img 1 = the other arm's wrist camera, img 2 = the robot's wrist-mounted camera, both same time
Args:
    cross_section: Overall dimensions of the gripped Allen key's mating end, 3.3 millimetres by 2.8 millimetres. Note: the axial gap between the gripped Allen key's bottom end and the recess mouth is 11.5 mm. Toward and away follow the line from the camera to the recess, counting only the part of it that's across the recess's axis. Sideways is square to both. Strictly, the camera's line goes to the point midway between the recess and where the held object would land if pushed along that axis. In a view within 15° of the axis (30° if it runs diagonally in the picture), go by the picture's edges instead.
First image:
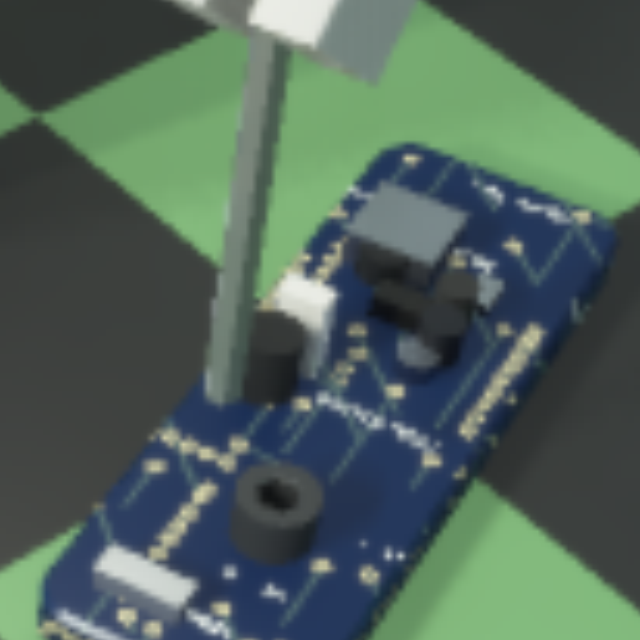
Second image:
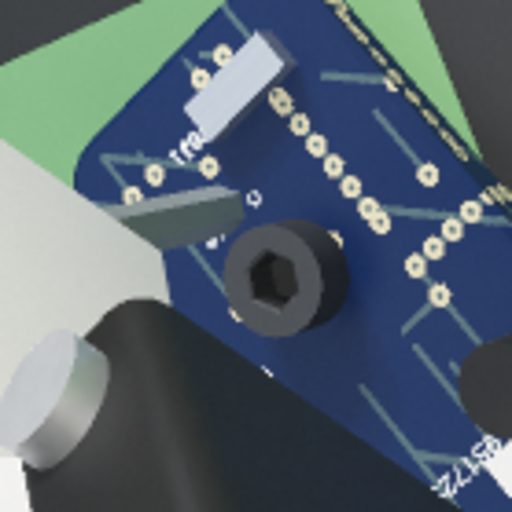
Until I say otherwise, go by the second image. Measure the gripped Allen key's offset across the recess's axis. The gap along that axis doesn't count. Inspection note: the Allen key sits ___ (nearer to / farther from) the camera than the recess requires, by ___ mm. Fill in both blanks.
Nearer to, 3.4 mm
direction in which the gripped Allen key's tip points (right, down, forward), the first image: [0.00, 0.64, 0.77]
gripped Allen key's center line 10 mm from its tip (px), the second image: x=161, y=223
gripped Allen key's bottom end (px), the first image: x=222, y=393
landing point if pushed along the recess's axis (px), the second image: x=295, y=195
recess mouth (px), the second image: x=272, y=281
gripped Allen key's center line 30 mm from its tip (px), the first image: x=265, y=85

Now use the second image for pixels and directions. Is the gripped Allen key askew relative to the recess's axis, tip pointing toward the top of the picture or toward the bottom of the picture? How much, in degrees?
0°
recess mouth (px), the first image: x=279, y=493
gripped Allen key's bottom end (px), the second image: x=224, y=209
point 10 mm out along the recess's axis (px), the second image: x=209, y=297
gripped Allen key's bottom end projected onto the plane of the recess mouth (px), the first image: x=206, y=490
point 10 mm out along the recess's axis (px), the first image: x=295, y=410
